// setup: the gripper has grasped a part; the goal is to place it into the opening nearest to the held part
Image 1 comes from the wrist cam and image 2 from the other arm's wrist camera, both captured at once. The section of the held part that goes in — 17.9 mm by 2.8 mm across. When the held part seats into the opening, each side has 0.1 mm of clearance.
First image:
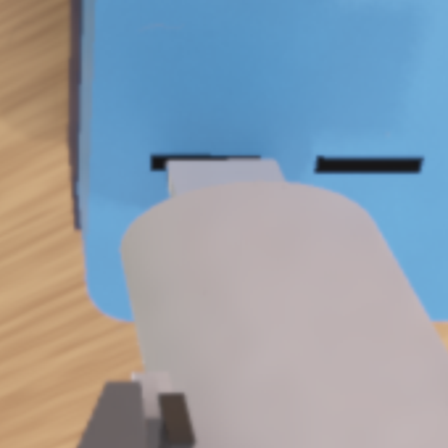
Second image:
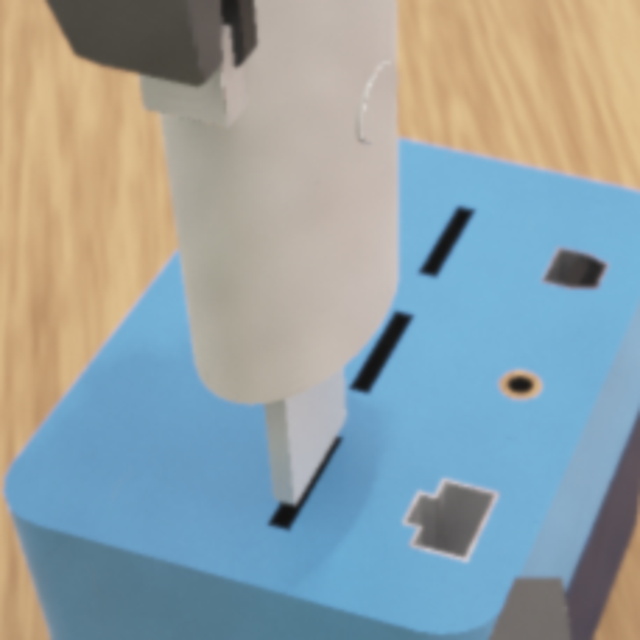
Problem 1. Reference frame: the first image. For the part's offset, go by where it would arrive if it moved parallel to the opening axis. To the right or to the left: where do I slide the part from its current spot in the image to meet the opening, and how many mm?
To the left, 2 mm
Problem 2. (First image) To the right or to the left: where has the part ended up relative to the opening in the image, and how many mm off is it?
To the right, 2 mm
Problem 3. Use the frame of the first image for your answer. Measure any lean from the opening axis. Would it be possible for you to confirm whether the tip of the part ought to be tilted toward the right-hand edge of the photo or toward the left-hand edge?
It ought to be tilted toward the right-hand edge.
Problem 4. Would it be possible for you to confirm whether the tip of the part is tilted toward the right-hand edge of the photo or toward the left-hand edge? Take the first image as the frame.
It is tilted toward the left-hand edge.
